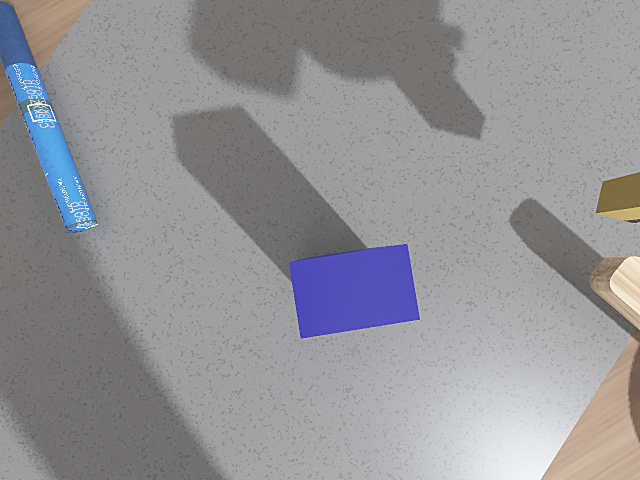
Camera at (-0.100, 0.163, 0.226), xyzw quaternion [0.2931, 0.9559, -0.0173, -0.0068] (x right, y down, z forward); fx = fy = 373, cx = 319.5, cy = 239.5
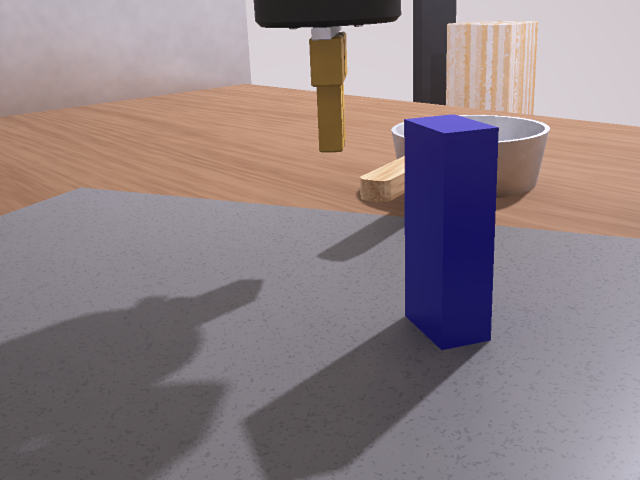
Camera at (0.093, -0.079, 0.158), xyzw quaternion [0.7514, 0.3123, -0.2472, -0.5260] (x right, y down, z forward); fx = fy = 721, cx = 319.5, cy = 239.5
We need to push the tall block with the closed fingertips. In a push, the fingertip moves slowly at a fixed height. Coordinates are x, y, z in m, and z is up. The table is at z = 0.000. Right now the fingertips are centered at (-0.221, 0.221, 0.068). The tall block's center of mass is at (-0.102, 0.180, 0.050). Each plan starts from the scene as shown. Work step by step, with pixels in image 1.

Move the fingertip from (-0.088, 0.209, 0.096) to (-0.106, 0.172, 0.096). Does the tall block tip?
Center of mass: (344, 280)
Path: (367, 383) to (348, 265)
The push is 0.096 m up, and the edge of the base is 0.013 m past the center of mass.
Tipping takes table friction over about 0.1, and most tables have more.
Answer: Yes

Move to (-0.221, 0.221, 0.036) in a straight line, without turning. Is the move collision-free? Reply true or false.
Path of the gripper's tip: (630, 206) to (577, 214)
Height above the table: 0.068 m to 0.036 m
Nothing is in the way.
Answer: true
